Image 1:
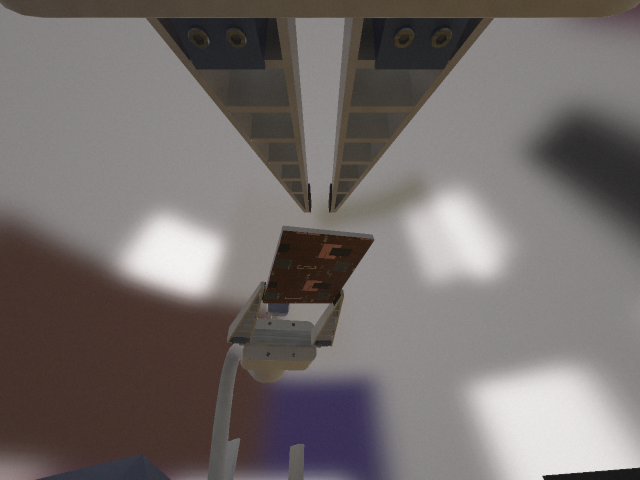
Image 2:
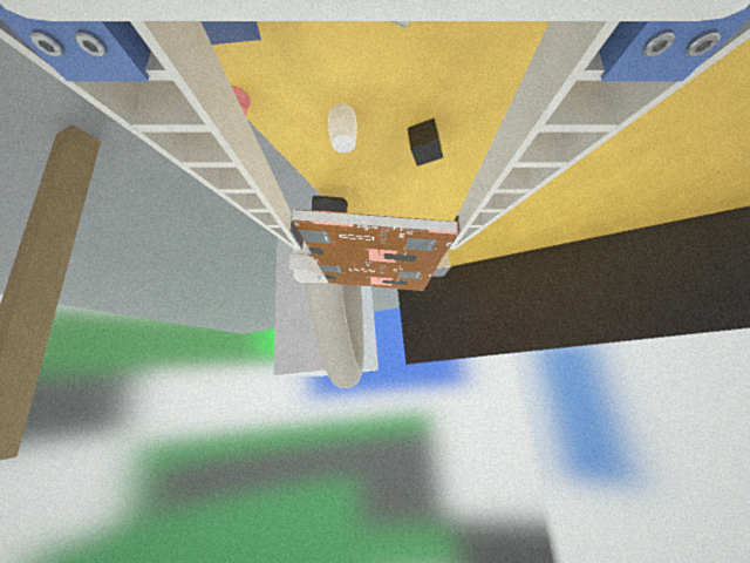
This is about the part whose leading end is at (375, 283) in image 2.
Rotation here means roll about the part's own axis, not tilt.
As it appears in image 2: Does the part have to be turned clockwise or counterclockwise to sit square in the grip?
Counterclockwise

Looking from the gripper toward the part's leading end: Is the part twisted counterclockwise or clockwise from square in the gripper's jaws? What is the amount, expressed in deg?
Clockwise, 5 degrees

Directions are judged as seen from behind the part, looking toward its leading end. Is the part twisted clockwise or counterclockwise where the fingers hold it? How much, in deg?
Clockwise, 5 degrees

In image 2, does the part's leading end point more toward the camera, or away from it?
Away
